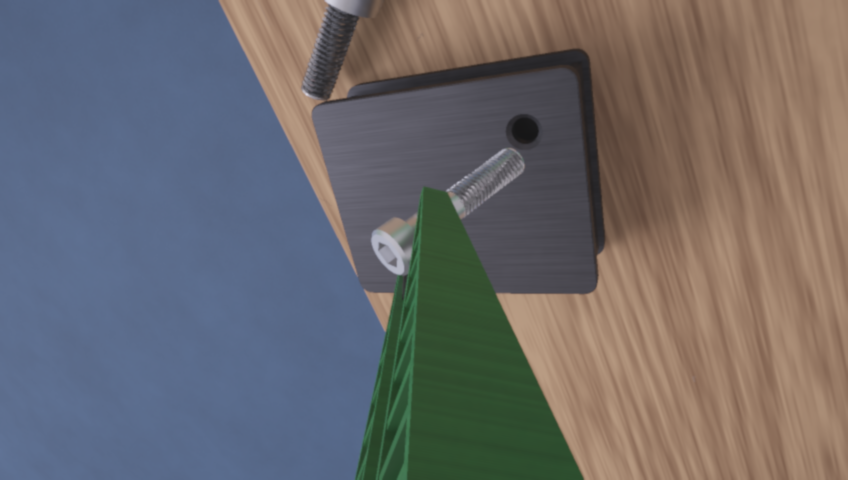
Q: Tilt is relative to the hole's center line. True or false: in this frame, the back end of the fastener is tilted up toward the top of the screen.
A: False
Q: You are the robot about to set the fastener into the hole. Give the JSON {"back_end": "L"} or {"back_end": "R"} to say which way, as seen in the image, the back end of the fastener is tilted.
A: {"back_end": "L"}
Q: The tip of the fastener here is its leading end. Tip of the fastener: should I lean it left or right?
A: Left.
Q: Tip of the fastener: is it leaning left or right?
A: Right.
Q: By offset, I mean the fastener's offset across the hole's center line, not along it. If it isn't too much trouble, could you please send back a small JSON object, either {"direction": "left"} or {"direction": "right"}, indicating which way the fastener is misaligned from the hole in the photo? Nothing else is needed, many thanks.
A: {"direction": "right"}
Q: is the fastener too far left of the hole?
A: no
